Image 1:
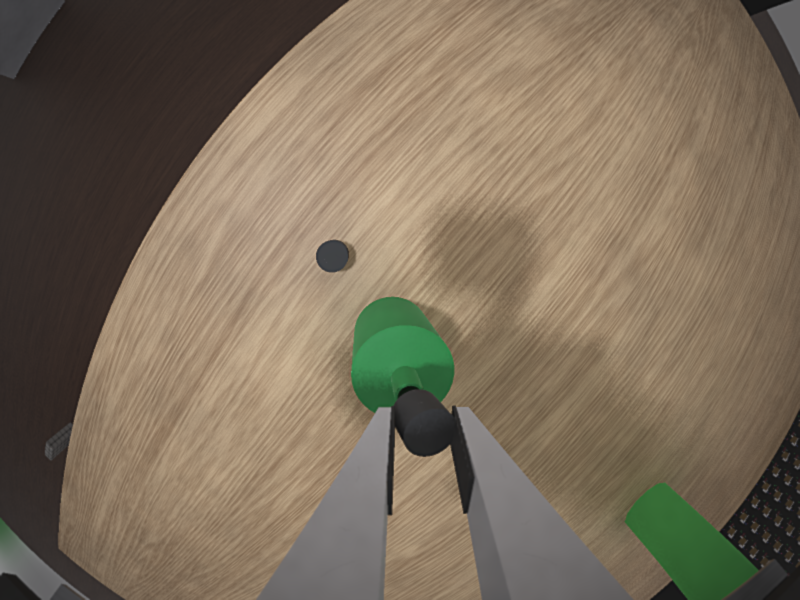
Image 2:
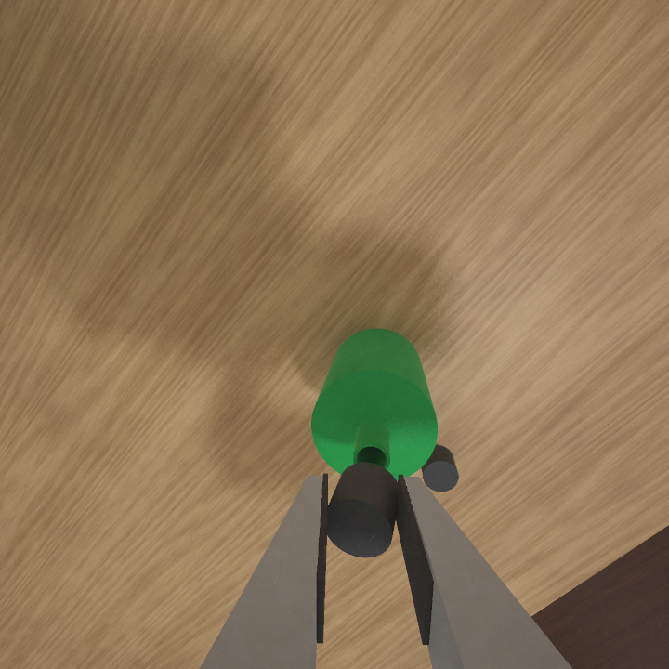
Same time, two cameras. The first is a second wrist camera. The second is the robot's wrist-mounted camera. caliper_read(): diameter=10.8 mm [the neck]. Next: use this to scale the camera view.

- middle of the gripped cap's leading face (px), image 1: (415, 411)
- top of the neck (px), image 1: (409, 396)
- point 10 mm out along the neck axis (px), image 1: (414, 411)
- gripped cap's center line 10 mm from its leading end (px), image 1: (425, 426)
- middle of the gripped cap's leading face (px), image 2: (369, 488)
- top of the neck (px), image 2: (371, 460)
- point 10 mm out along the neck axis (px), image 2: (370, 481)
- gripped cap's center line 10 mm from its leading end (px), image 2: (361, 515)
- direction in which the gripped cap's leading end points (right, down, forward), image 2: [0.28, -0.29, 0.92]
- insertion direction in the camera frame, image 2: [0.12, -0.25, 0.96]
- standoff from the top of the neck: 11.9 mm
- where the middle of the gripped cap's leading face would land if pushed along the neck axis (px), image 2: (371, 462)
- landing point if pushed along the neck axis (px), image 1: (410, 394)

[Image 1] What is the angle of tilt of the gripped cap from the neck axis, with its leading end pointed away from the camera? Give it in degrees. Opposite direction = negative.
0.4

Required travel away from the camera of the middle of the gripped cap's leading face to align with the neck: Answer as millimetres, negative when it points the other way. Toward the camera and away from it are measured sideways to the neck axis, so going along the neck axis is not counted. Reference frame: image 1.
0.8

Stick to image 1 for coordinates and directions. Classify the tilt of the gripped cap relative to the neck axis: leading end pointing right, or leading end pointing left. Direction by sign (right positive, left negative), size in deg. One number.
-9.6

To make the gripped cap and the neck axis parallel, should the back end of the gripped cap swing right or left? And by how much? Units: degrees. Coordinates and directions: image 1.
9.6° left

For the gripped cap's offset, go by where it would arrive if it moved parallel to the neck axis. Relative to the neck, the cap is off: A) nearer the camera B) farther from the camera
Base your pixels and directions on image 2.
B

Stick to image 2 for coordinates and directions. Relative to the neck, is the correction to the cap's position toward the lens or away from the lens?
Toward the lens
